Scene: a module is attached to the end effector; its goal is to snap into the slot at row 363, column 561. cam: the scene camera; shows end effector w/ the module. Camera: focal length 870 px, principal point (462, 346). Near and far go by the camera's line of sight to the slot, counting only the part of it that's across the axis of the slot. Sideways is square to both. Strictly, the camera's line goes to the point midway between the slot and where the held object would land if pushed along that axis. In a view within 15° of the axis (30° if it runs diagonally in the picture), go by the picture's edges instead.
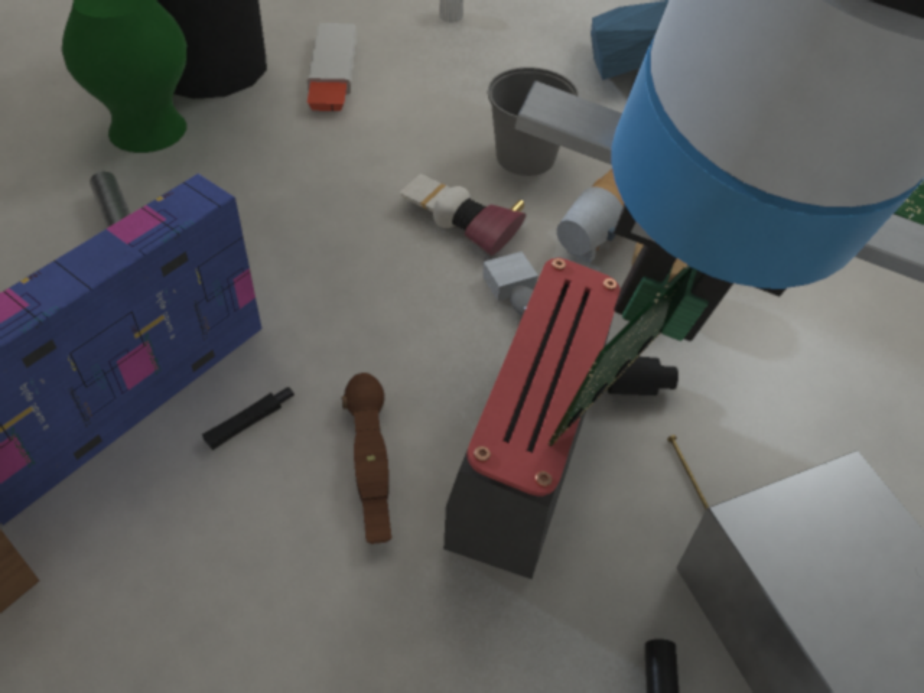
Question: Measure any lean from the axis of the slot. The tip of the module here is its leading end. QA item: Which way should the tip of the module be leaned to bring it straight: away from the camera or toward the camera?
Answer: The tip should be leaned 8° toward the camera.
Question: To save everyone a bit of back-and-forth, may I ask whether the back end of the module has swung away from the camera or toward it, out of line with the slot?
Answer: Toward
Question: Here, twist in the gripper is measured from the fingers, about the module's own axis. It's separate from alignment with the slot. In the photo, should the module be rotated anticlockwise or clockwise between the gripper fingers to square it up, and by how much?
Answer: It should be rotated 22° anticlockwise between the fingers.
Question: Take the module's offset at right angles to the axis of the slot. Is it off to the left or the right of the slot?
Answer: right
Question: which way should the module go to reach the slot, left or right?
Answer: left
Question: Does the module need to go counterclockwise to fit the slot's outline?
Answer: Yes
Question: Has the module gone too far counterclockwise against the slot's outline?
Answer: No
